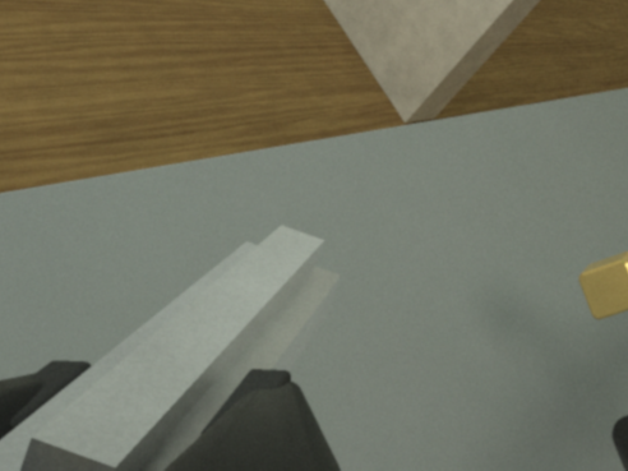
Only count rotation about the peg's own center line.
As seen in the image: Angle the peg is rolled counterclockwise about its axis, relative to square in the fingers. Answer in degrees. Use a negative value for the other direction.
-17
